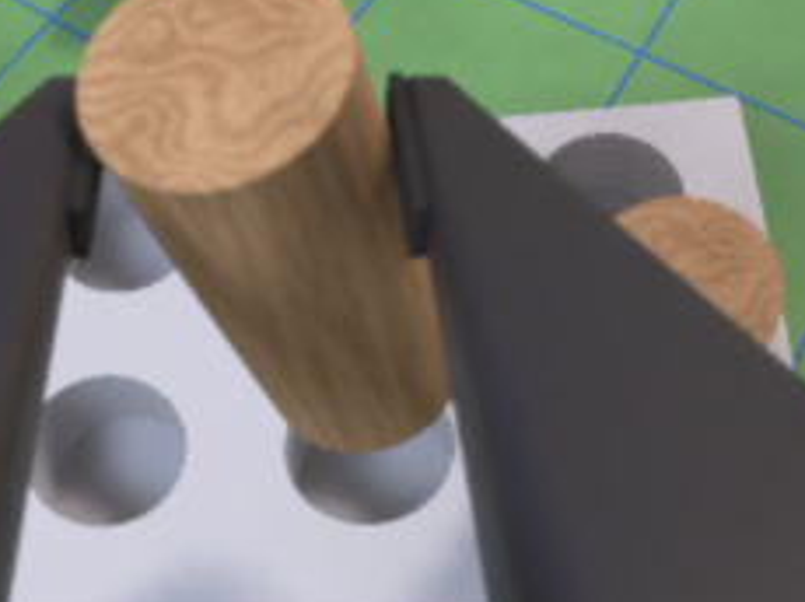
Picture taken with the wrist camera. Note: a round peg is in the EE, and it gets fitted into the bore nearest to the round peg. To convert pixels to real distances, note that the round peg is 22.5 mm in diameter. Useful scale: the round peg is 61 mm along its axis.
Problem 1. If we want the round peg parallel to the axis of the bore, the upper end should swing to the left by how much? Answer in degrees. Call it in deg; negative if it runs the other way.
-8
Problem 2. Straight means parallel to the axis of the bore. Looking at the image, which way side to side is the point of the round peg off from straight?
Right
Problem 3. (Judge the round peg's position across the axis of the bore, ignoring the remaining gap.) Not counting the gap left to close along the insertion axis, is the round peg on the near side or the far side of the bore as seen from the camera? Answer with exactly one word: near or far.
near
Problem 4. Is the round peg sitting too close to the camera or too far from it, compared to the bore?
Too close
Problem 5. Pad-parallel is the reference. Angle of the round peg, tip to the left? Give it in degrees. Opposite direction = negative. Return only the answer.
-15
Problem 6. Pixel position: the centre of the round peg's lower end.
(364, 361)
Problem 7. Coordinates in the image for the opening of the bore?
(369, 445)
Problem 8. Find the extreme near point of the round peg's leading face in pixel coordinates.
(378, 451)
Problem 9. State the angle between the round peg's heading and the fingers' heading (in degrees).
65°
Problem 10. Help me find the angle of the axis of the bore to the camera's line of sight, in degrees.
20°
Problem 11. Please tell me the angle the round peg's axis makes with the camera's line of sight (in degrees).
25°
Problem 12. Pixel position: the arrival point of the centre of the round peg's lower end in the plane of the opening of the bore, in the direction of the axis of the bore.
(378, 454)
